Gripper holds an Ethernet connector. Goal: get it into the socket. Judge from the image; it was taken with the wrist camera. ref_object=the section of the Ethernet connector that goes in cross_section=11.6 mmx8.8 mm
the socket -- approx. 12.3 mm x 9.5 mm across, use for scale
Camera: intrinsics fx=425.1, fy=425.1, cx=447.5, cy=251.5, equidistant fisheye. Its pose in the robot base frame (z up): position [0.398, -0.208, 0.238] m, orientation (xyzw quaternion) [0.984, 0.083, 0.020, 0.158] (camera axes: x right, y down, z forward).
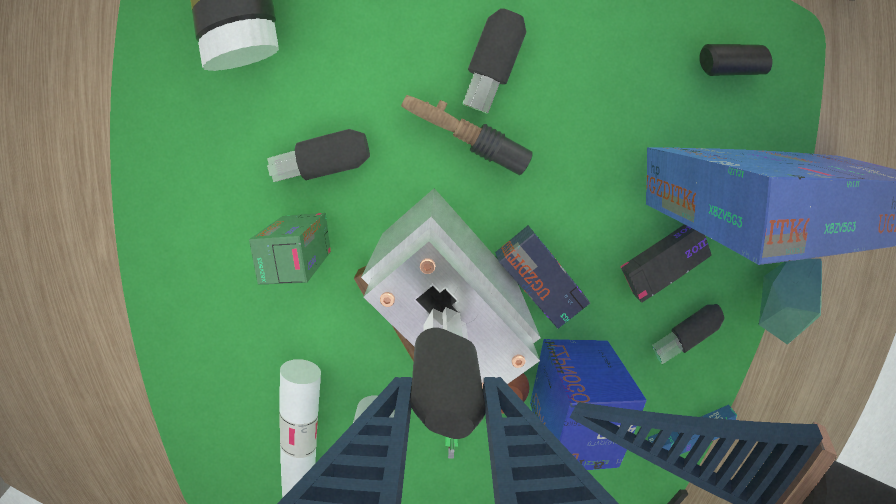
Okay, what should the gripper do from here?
Roll the Ethernet connector 21° clockwise, as seen from its rear end. Shift the Ethernet connector 2.4 mm left and 4.8 mm to the near side. Then slide it straight in.

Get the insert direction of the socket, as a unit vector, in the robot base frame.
[0.00, 0.00, -1.00]

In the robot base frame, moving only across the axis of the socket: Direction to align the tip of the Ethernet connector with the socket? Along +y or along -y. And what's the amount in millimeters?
+y, 4.4 mm

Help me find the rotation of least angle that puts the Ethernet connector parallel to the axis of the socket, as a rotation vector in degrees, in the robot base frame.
[-1, -1, 0]

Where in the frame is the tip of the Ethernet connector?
(444, 323)

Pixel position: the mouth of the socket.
(437, 305)

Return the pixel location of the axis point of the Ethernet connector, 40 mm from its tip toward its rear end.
(448, 405)

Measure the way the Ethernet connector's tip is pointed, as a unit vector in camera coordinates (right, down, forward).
[-0.03, -0.33, 0.94]

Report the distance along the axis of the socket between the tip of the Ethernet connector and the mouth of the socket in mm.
2.9 mm

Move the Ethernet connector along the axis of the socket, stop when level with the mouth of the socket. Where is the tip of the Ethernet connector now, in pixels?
(444, 319)

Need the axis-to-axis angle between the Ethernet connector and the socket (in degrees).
1°
